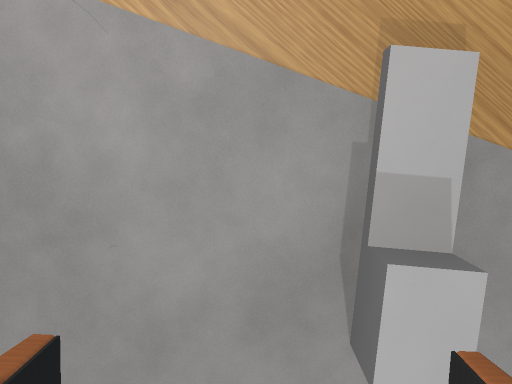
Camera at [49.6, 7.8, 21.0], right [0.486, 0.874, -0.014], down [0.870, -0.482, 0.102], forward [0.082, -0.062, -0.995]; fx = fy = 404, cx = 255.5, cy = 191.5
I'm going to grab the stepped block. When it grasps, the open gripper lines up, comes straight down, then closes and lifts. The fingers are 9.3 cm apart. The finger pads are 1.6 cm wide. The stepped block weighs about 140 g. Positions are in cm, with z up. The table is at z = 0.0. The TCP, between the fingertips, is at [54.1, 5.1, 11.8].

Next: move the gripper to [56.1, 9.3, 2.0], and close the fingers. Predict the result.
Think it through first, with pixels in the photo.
Open fingertips: [257, 252] and [452, 260]
Their height above the table: 2.0 cm
Way in: a finger hits the stepped block at [480, 272].
Answer: A finger hits the stepped block on the way in.

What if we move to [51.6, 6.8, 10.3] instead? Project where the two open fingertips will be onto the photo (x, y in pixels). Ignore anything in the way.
[92, 227] and [440, 240]
